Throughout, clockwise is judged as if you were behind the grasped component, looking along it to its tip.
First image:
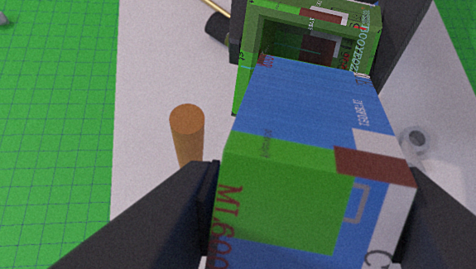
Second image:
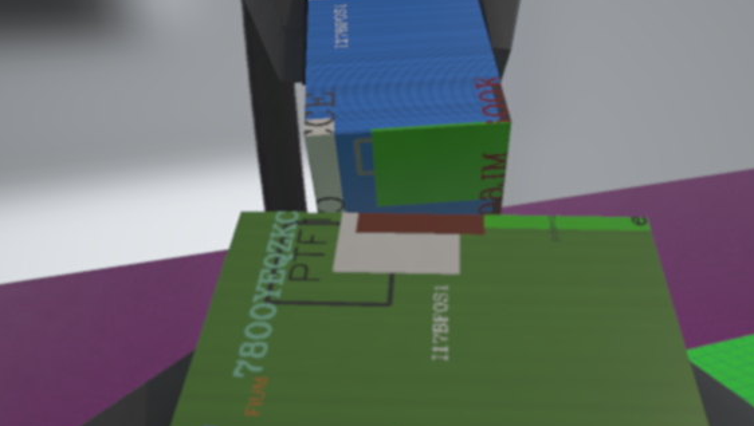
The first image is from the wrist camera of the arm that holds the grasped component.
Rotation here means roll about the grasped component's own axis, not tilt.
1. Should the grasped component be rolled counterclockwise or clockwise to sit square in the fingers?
counterclockwise
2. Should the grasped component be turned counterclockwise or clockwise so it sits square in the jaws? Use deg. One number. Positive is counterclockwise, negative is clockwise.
11
